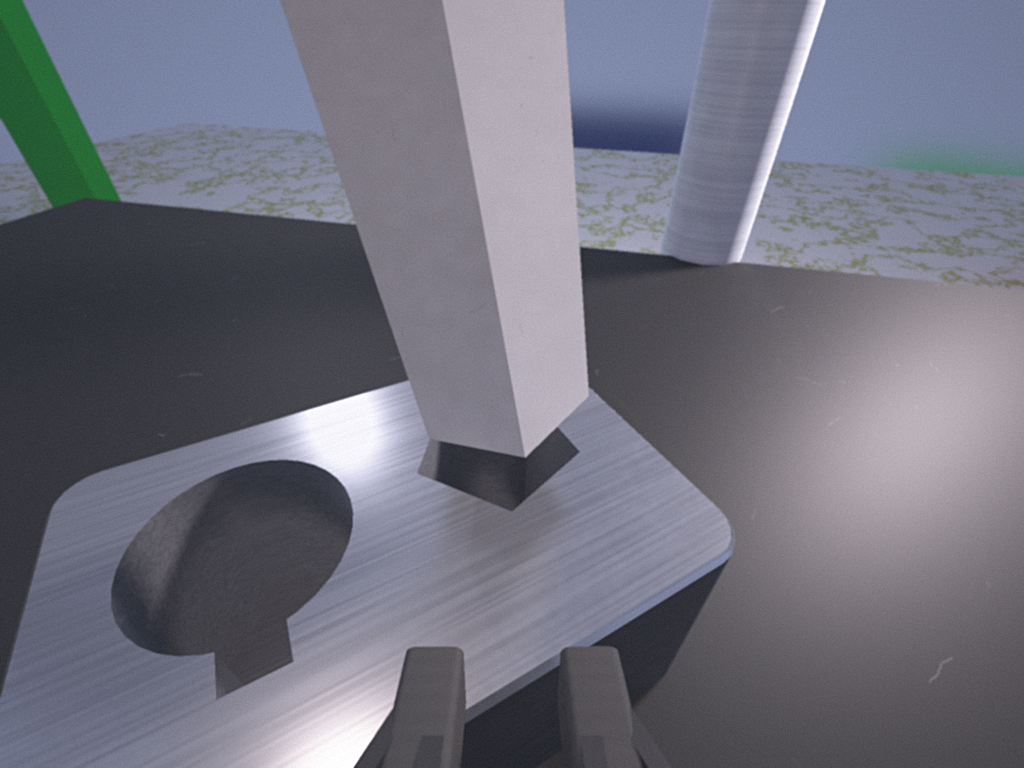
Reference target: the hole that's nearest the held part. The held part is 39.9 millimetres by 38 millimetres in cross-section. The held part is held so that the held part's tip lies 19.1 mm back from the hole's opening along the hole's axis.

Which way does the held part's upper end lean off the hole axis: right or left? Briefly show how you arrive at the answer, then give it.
Tip at [505, 405]
50 mm back along its center line: [465, 202]
If it were straight, that would be at [506, 202]
The difference has a component of 41.8 px left
At about 5.29 px/mm, that's 41.8 / 5.29 = 7.9 mm
Its upper end leans asin(7.9 / 50) = 9° that way, so its tip points right
Answer: Left

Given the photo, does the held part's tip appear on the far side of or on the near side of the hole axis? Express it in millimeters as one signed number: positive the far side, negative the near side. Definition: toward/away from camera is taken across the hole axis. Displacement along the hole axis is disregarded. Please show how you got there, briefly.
Tip at [505, 405], hole at [496, 443]
Gap along the axis ≈ 19.1 mm
Pushed straight in, it lands at [504, 456]
Its miss has a component of 13.6 px to the near side
Scale that way ≈ 2.58 px/mm
Offset = 13.6 / 2.58 = 5.3 mm
Answer: -5.3

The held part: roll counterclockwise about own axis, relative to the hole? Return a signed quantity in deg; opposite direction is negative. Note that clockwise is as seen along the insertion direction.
3

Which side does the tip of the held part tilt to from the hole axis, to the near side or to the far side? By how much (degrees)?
3° to the near side

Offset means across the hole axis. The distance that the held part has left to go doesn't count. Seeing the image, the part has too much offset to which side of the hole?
The right

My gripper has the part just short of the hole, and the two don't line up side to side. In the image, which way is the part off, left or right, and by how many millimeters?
Right, 2.4 mm
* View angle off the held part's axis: 52°
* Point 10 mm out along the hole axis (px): [496, 417]
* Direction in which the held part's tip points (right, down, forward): [0.15, 0.80, 0.58]
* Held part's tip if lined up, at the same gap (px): [496, 392]
